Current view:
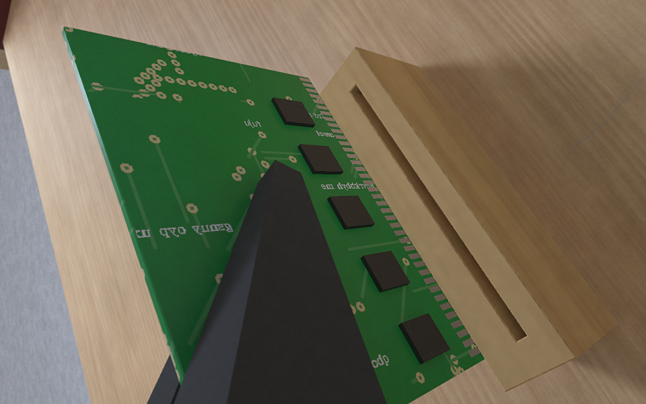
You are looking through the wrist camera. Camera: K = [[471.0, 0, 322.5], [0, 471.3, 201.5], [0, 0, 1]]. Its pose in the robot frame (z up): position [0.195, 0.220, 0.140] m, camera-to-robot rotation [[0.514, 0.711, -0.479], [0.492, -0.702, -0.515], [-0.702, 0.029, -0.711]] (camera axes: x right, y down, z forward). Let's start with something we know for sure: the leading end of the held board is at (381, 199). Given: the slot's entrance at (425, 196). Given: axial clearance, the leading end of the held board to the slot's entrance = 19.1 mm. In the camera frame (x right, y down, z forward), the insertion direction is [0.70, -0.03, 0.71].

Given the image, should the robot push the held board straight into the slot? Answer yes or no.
Yes. It's lined up and straight, so push it straight in.
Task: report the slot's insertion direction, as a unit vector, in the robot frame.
[0.00, 0.00, -1.00]
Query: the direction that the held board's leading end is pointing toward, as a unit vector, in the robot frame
[0.00, 0.00, -1.00]
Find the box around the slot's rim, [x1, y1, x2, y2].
[350, 86, 525, 339]
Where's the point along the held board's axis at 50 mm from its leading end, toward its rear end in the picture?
(182, 208)
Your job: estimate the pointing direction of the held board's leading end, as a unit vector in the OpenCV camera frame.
[0.70, -0.03, 0.71]
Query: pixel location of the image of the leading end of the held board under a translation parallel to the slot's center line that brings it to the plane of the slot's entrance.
(427, 197)
